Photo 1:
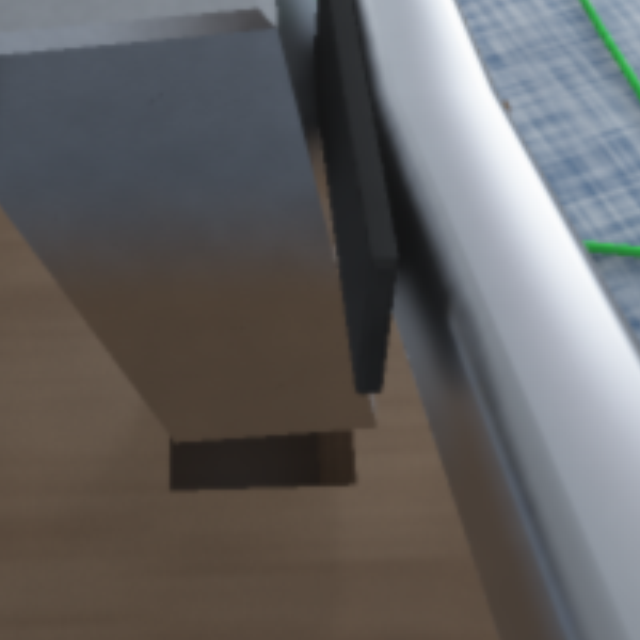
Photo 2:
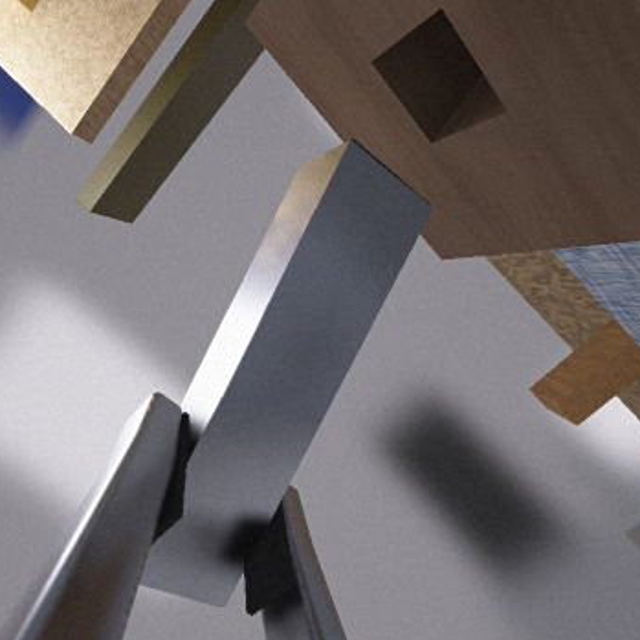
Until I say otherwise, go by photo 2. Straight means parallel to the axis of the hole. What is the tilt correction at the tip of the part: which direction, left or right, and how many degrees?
Right, 9.9°
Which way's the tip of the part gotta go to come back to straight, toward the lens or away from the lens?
Away
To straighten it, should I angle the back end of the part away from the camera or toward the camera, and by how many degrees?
Toward the camera, 4.1 degrees
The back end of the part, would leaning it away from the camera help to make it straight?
No
